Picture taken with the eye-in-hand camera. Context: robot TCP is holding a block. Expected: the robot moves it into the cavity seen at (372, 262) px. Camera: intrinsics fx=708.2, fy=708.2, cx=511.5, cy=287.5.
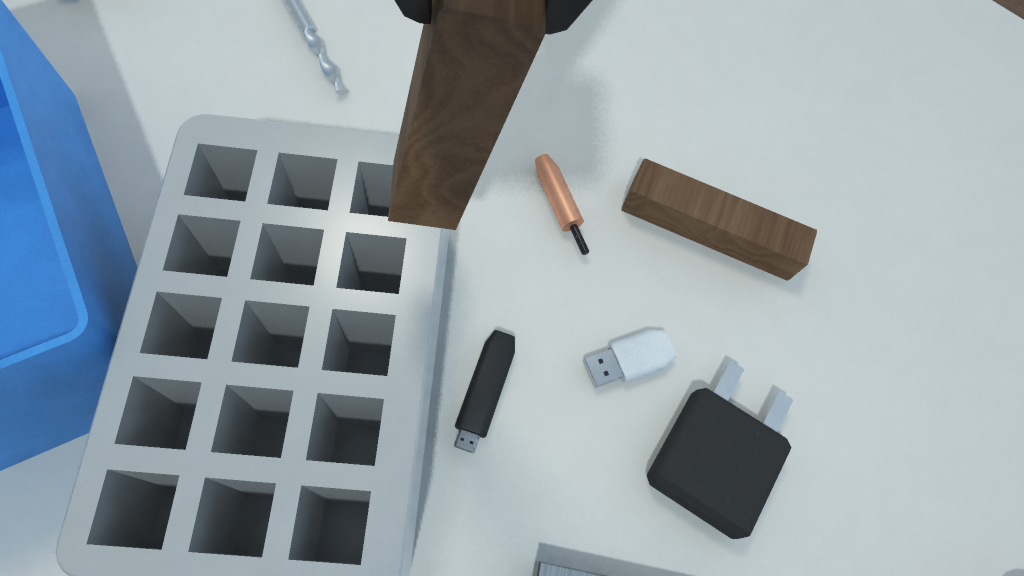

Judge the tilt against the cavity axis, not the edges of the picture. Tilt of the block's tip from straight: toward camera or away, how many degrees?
Away, 3°
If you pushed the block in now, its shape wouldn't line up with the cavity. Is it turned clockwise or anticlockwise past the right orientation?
It's turned anticlockwise past it.
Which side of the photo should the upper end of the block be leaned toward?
The left.
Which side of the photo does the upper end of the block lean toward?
The right.
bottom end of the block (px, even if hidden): (424, 196)
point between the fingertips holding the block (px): (486, 21)
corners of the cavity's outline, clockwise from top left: (346, 231), (406, 238), (398, 294), (336, 287)
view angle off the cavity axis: 24 deg
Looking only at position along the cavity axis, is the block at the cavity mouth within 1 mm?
no
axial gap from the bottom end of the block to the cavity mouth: 44 mm
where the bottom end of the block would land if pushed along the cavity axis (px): (426, 262)
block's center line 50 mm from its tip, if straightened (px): (419, 75)
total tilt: 10 deg
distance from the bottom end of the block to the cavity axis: 17 mm
